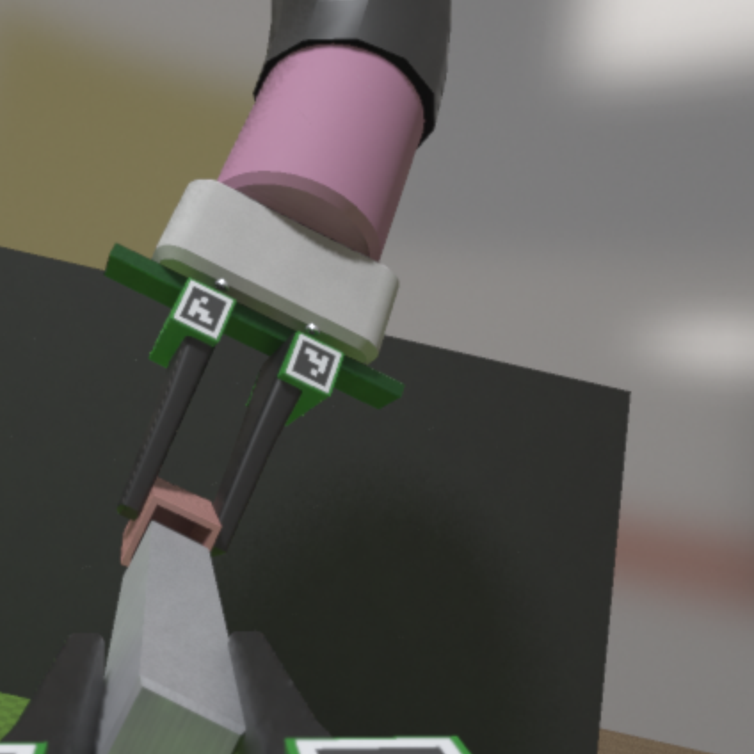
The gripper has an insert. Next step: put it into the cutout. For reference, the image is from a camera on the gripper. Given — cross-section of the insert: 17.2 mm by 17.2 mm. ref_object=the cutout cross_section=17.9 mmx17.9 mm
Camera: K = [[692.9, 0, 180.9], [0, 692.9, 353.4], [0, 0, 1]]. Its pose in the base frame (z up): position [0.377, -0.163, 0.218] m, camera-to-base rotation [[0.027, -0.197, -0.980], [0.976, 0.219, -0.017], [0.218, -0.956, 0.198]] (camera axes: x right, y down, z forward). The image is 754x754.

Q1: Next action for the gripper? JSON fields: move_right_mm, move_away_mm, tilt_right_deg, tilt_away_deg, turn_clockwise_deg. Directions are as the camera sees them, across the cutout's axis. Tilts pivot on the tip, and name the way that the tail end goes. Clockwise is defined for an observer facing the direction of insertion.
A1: {"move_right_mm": 2.1, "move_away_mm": -1.5, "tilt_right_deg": 2, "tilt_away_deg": 1, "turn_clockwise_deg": -1}
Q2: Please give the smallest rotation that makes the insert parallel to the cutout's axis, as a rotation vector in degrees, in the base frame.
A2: [0, 0, 2]
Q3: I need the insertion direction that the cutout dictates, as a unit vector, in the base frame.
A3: [-0.98, -0.08, 0.20]
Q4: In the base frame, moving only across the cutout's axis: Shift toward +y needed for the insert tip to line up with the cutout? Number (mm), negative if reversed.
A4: 1
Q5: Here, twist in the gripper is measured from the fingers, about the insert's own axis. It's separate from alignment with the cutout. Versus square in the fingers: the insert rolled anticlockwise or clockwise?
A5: Clockwise
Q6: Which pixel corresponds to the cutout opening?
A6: (171, 545)
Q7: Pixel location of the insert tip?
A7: (165, 561)
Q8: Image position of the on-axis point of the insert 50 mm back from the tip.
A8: (166, 635)
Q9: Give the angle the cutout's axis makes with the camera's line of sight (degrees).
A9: 16°
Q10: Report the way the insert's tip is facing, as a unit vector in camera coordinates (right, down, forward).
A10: [-0.02, 0.00, 1.00]
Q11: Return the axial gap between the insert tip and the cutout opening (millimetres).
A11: 10 mm
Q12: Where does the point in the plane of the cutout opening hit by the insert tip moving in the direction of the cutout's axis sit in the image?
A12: (164, 551)
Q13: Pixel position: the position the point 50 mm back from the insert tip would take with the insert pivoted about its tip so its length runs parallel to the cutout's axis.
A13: (174, 639)
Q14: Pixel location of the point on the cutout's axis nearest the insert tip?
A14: (172, 555)
